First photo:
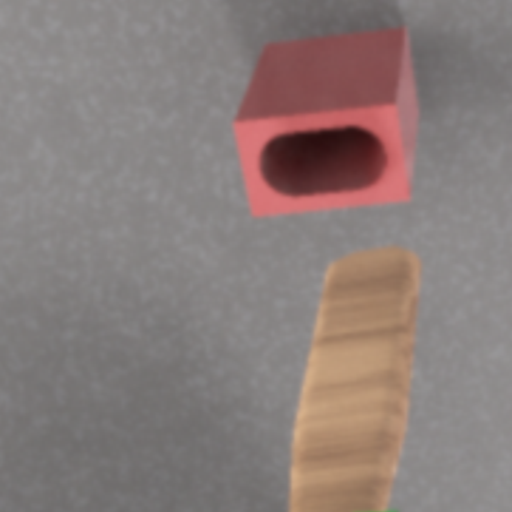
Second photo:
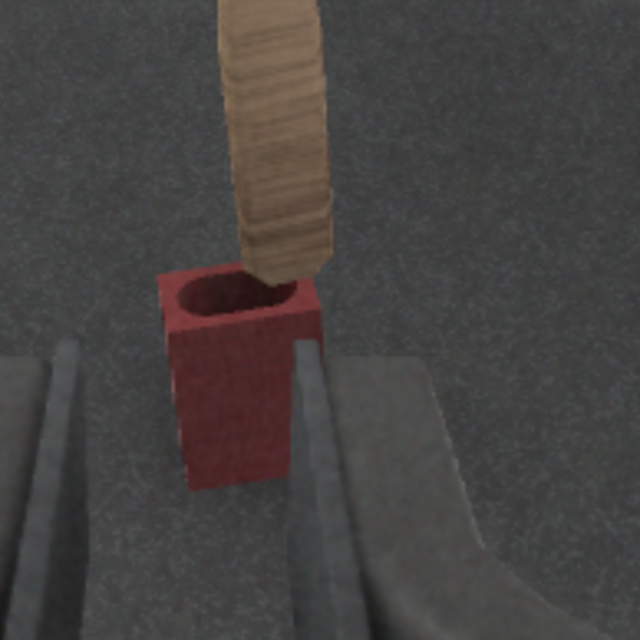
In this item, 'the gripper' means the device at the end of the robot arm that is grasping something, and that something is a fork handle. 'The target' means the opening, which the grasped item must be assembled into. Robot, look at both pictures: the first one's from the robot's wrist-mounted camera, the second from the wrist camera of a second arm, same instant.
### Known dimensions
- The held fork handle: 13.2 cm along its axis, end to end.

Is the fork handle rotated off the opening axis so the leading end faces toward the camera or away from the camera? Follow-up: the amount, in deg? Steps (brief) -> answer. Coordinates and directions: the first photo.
Leading end at (375, 257)
50 mm back along its center line: (347, 442)
If it were straight, that would be at (352, 427)
The difference has a component of 16.4 px away from the camera
At about 5.91 px/mm, that's 16.4 / 5.91 = 2.8 mm
Its back end leans asin(2.8 / 50) = 3° that way, so its leading end points toward the camera
Final answer: toward, 3°
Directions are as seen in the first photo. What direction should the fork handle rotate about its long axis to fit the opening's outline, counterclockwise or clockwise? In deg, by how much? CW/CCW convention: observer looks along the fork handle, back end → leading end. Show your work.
Across its leading end, its midline runs from (348, 262) to (403, 253)
Matched to the opening, that would run from (347, 260) to (403, 255)
So it's rolled about 4° counterclockwise
Final answer: clockwise, 4°
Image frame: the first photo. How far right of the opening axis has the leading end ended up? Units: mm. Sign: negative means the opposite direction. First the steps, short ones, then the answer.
Leading end at (375, 257), opening at (322, 161)
Gap along the axis ≈ 12.0 mm
Pushed straight in, it lands at (379, 226)
Its miss has a component of 68.1 px right
Scale that way ≈ 5.68 px/mm
Offset = 68.1 / 5.68 = 12.0 mm
Final answer: 12.0
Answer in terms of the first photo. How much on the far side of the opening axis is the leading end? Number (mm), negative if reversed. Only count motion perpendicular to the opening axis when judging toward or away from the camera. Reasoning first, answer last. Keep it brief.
The first photo: leading end at (375, 257), opening at (322, 161)
The second photo: leading end at (289, 275), opening at (236, 291)
Let g be the gap along the axis, d the offset away from the first photo's camera, and s the offset to the right in the first photo
s ≈ 12.0 mm
In the first photo it looks 13.6 mm out along the axis: 0.42 g + 0.91 d - 0.05 s = 13.6
In the second photo it looks 1.9 mm out along the axis: 0.8 g - 0.59 d - 0.13 s = 1.9
Solving: g = 11.8 mm, d = 10.2 mm
Final answer: 10.2
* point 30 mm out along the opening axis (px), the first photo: (303, 241)
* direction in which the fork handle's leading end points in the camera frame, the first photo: [0.06, -0.53, 0.84]
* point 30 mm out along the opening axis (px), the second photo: (223, 154)
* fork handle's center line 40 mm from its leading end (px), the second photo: (273, 79)
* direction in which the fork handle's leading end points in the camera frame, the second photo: [0.11, 0.74, 0.67]
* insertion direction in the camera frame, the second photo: [0.10, 0.77, 0.63]
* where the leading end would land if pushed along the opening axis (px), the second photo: (293, 328)
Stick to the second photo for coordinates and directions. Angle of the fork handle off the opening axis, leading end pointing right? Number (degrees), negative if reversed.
1
